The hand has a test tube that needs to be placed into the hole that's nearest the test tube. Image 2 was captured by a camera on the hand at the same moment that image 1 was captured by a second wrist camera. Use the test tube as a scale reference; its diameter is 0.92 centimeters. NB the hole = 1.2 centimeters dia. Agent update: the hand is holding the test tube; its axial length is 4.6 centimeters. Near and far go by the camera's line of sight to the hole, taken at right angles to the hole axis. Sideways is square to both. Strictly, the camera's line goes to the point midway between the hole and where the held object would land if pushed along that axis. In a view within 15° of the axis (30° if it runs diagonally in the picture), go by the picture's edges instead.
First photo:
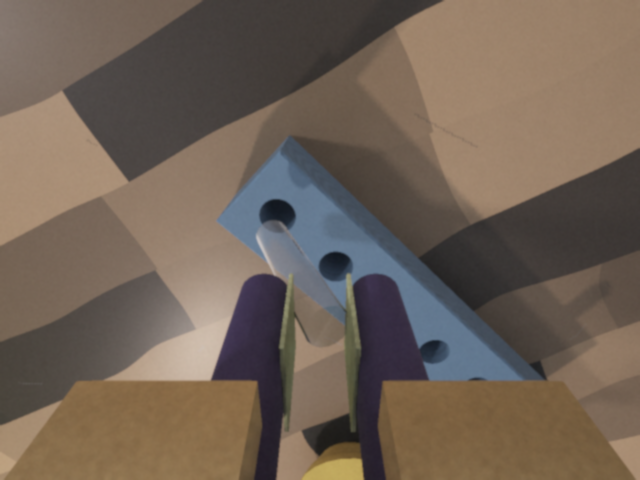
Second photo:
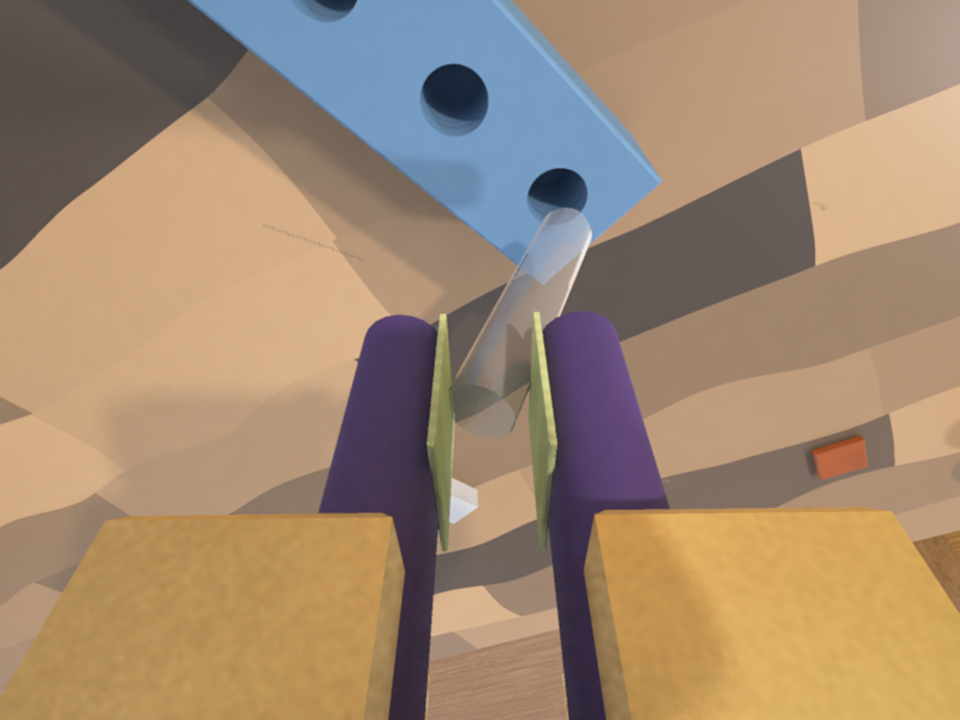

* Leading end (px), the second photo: (567, 229)
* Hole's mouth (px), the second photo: (557, 197)
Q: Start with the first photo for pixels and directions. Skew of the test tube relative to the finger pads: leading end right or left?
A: Left
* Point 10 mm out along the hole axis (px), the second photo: (564, 221)
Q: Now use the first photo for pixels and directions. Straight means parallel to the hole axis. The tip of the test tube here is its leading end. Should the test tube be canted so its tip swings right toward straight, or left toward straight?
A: Right
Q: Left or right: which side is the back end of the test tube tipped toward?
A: Right
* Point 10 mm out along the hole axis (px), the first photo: (272, 228)
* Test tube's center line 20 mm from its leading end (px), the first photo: (290, 264)
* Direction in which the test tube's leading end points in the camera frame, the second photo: [0.34, -0.65, 0.68]
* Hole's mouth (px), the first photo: (277, 216)
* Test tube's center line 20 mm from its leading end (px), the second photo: (536, 292)
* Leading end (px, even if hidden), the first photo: (271, 233)
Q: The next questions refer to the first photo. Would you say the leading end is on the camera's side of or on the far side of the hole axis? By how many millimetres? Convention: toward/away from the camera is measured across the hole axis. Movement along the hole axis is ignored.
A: 0 mm
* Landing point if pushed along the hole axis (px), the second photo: (557, 196)
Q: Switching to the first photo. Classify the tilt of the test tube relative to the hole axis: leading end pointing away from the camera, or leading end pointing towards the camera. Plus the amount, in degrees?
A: 9.2° away
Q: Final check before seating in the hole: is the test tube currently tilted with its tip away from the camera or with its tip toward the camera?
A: It is tilted with its tip 9.2° away from the camera.
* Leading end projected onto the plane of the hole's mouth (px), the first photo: (277, 216)
